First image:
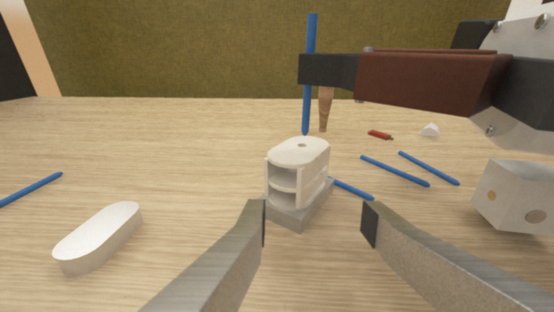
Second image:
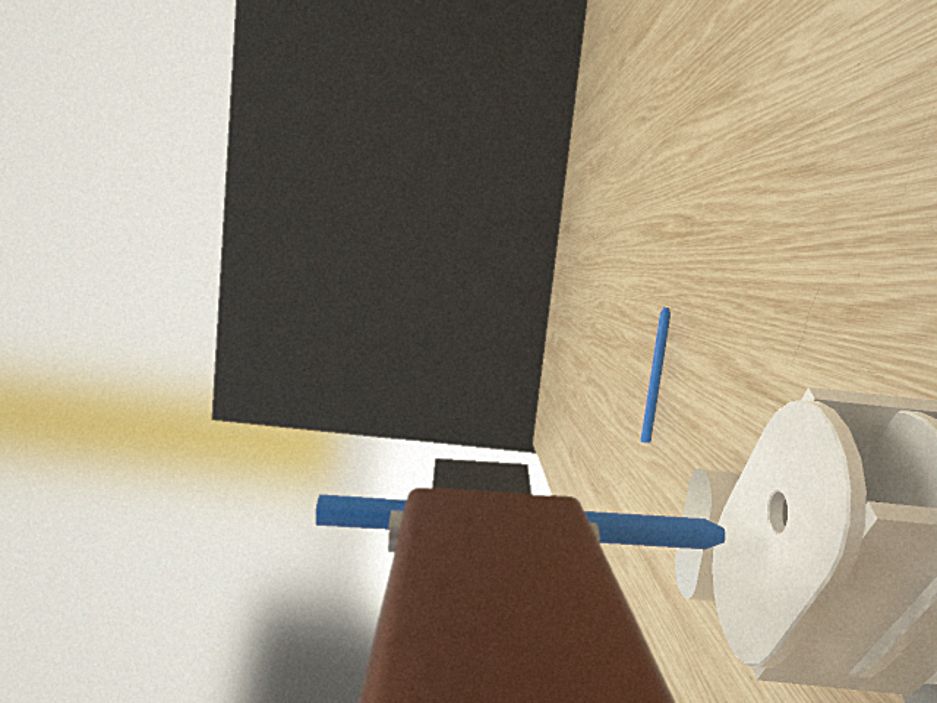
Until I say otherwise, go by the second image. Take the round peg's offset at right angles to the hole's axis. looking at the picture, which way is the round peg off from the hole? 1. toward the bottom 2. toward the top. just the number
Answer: 1
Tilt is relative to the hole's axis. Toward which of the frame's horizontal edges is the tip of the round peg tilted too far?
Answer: Toward the top edge
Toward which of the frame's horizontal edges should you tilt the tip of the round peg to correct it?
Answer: Toward the bottom edge
